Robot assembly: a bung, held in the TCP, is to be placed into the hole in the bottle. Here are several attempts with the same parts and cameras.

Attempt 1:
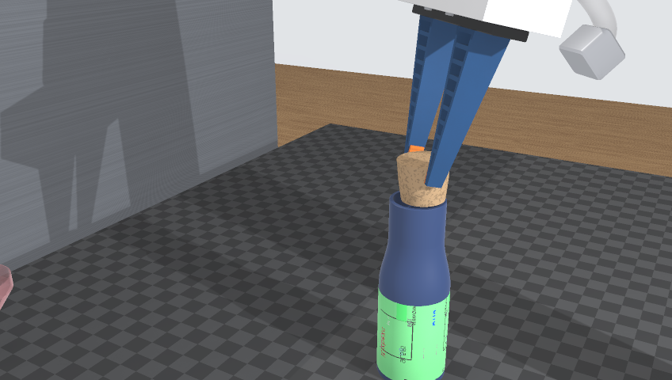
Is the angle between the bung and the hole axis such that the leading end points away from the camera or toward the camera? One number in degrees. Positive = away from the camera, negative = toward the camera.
0
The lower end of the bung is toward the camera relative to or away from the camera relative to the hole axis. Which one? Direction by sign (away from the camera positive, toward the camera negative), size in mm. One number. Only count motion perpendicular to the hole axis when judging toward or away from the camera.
-0.4
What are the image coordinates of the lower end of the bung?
[423, 198]

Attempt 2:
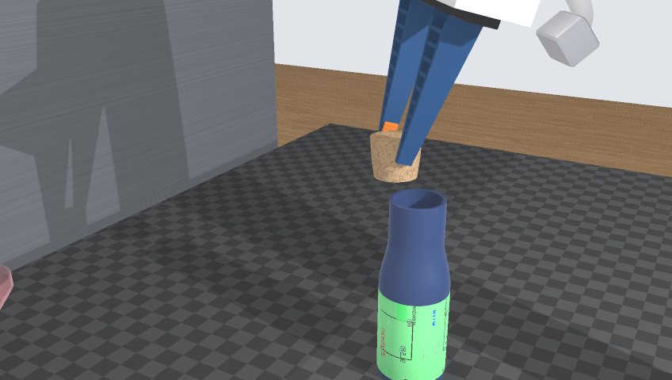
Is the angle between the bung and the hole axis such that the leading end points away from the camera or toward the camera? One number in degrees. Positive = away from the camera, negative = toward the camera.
-3
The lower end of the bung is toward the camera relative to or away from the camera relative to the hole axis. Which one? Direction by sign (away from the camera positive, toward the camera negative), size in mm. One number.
11.1
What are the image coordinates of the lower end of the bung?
[395, 175]

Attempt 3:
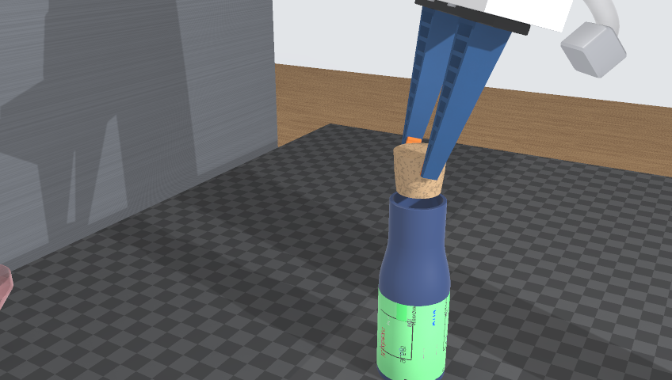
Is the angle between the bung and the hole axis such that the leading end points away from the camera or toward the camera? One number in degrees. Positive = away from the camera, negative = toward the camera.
0
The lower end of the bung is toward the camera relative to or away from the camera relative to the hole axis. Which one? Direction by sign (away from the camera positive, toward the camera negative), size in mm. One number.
0.0
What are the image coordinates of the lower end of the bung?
[418, 190]
